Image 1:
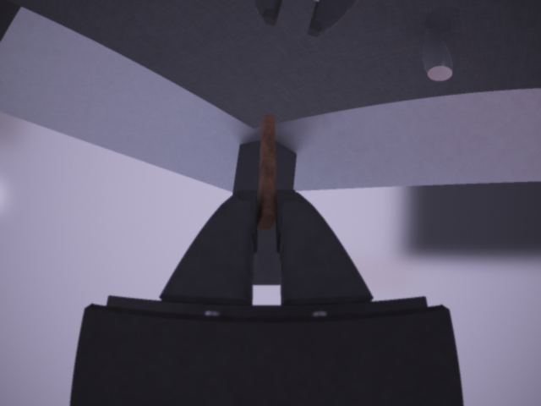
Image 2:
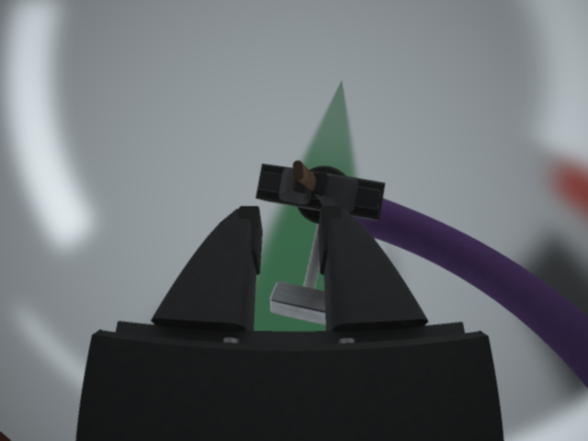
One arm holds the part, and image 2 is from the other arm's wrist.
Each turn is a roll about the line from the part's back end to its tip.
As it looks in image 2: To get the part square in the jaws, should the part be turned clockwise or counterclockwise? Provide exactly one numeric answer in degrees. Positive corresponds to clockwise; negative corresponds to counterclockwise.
15

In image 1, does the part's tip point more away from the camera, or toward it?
Away

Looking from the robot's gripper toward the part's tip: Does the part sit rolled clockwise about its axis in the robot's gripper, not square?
Yes
